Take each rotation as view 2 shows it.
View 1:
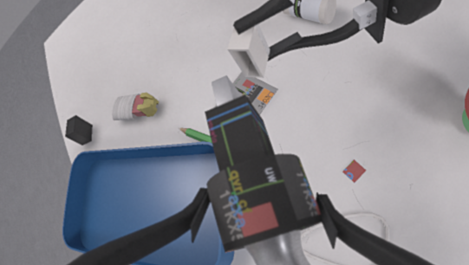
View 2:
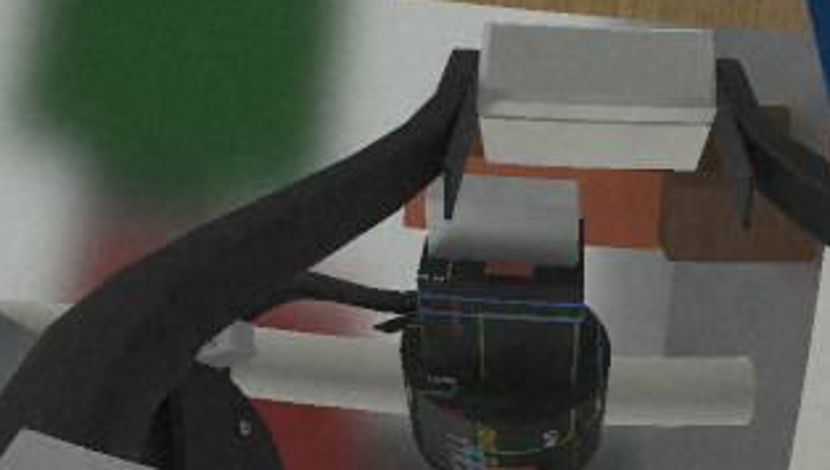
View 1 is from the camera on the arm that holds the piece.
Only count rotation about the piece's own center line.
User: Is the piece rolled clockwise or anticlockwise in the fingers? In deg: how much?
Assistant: Clockwise, 18°

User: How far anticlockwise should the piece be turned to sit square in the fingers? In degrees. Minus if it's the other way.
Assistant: +18

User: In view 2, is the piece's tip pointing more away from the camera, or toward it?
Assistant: Toward
